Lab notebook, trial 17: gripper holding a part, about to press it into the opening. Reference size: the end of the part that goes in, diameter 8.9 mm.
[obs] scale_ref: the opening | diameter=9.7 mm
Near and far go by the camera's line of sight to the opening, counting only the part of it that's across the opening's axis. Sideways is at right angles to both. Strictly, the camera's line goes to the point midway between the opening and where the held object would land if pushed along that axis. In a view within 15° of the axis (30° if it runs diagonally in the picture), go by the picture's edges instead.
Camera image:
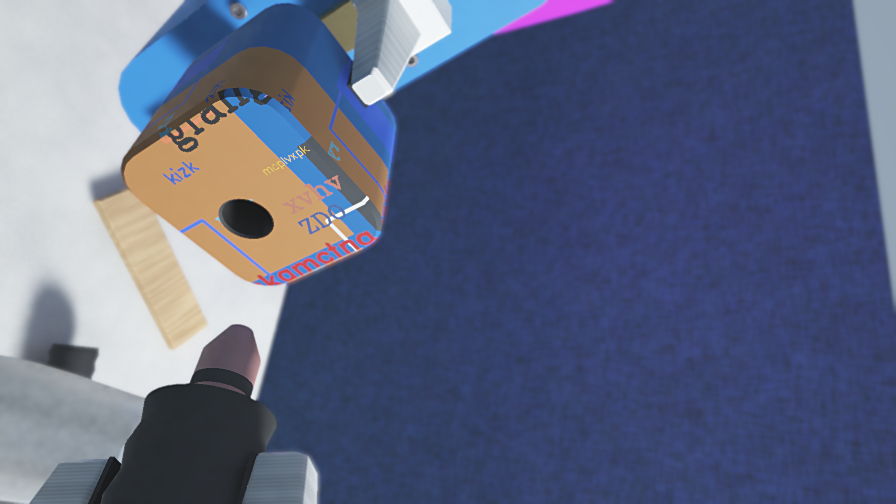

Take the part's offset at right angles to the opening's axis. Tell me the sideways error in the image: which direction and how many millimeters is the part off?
Right, 5.6 mm
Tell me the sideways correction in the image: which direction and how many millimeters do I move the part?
Left, 5.6 mm
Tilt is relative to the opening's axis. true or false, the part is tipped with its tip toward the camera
true
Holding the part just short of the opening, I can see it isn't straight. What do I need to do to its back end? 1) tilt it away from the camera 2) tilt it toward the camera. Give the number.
2
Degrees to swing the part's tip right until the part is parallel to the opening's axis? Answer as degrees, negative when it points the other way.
0
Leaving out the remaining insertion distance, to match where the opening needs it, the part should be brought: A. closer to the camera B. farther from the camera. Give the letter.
B
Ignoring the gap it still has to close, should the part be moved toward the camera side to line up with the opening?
No
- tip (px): (240, 331)
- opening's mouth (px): (246, 219)
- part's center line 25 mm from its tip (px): (186, 490)
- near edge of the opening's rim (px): (252, 202)
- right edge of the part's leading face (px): (253, 334)
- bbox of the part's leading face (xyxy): [227, 323, 253, 338]
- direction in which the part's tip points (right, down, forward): [0.03, -0.73, 0.68]
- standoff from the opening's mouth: 28.3 mm
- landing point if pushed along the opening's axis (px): (280, 214)
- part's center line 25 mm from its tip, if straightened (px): (187, 488)
